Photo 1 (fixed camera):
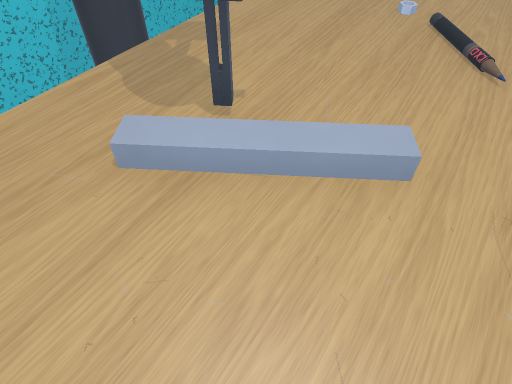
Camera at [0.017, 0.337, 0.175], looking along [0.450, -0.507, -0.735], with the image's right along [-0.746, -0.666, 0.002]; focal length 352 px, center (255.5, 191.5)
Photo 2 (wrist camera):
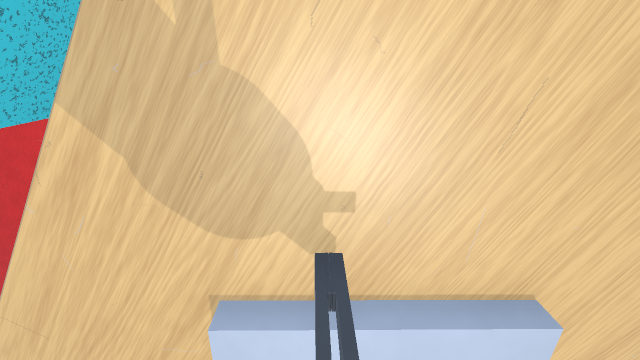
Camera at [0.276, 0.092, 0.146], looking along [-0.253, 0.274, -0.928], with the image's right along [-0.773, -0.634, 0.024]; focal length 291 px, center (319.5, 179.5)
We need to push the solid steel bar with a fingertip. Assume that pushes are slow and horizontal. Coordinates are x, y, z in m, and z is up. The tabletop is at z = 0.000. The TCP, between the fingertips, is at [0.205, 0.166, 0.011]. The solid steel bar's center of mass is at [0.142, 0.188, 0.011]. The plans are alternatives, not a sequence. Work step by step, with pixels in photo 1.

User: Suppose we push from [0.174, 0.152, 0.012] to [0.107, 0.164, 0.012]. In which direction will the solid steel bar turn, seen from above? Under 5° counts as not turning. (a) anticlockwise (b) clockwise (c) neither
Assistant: Center of mass: [263, 147]
Path: [262, 107] to [323, 151]
Looking along the push, its line passes 0.029 m left of the center of mass.
Pushing on the left turns it clockwise.
Answer: b

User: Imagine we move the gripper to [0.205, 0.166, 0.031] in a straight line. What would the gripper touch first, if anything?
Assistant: Path of the gripper's tip: [223, 102] to [222, 79]
Height above the table: 0.011 m to 0.031 m
Nothing is in the way.
Answer: Nothing
